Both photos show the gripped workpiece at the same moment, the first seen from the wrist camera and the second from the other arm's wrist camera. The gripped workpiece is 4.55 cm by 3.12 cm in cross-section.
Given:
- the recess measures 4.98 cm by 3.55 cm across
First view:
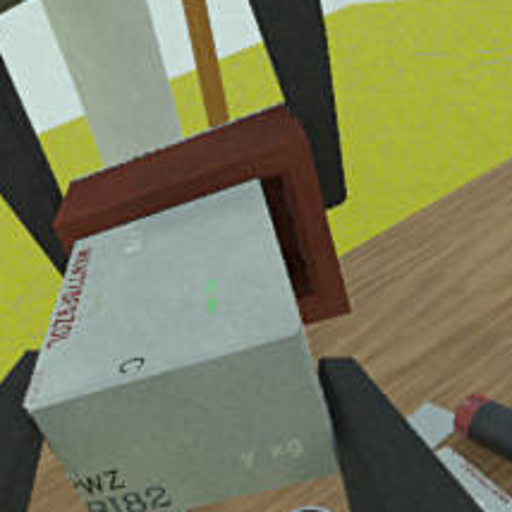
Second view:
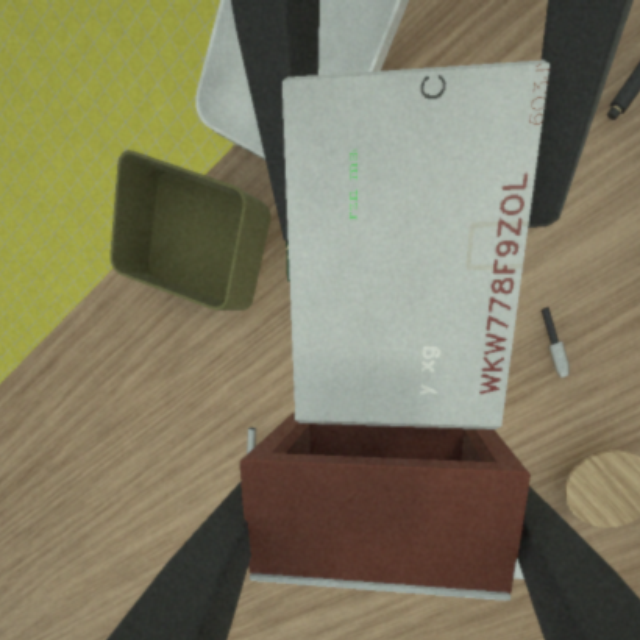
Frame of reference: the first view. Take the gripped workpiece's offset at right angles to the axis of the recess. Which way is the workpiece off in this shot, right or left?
It's off to the left.

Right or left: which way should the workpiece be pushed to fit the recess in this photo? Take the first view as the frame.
It should be pushed to the right.

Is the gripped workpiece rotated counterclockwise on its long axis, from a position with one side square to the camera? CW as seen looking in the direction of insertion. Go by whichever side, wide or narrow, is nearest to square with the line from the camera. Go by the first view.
Yes

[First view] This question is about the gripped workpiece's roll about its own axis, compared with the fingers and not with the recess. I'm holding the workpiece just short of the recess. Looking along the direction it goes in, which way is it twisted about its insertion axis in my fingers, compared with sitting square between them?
Counterclockwise

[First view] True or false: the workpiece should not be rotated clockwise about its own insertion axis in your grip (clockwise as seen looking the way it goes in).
False

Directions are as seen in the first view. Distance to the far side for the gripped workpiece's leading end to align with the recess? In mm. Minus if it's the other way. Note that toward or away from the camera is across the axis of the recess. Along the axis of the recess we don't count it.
6.0

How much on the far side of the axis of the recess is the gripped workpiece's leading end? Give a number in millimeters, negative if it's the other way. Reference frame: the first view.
-6.0
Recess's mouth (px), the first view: (206, 270)
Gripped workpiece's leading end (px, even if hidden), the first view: (185, 265)
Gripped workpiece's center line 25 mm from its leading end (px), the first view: (186, 318)
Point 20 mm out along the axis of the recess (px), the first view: (209, 309)
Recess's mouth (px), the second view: (383, 435)
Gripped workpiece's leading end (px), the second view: (395, 411)
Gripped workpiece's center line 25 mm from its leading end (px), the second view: (400, 308)
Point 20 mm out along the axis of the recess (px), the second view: (386, 362)
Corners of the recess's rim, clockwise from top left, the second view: (309, 418), (465, 423), (486, 459), (280, 451)
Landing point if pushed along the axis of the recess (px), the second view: (394, 443)
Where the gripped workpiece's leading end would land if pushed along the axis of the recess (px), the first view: (185, 250)
